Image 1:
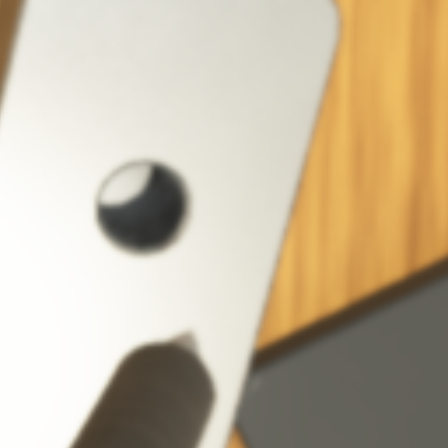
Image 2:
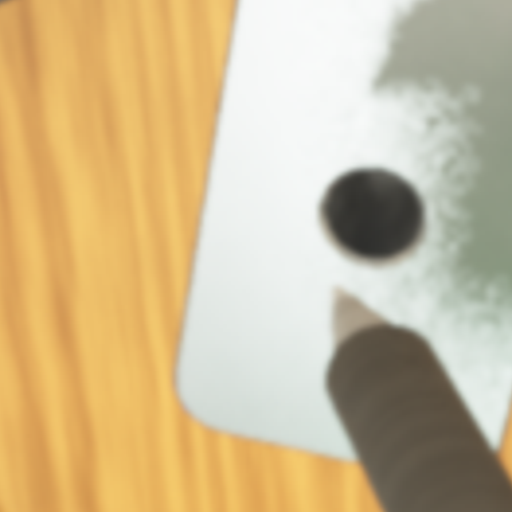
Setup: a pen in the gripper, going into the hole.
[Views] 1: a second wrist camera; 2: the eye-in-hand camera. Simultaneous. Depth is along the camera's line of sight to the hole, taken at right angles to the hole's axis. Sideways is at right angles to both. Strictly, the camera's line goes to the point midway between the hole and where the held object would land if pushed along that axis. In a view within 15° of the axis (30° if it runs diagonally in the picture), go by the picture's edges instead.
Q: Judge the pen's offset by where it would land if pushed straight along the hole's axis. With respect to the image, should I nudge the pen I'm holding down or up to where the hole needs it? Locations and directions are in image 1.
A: up
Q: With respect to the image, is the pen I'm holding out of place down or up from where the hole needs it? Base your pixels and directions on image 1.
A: down
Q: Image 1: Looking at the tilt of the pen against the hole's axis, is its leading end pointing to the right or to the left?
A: right
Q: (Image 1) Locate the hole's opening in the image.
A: [143, 208]
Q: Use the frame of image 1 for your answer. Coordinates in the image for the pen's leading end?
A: [191, 333]
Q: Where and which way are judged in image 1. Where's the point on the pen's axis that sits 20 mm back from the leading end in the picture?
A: [162, 391]
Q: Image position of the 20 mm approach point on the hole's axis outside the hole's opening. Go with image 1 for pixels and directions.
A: [172, 248]
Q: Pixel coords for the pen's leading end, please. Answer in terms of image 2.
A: [336, 289]
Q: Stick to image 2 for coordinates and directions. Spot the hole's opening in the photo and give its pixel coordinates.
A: [372, 217]
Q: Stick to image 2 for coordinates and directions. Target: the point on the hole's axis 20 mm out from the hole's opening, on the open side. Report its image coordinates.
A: [351, 286]
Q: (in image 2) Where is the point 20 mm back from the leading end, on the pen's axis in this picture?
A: [382, 375]
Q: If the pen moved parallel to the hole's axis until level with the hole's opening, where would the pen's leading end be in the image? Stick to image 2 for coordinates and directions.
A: [375, 170]
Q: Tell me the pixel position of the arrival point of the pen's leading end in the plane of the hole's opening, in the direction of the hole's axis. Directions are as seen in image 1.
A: [139, 253]
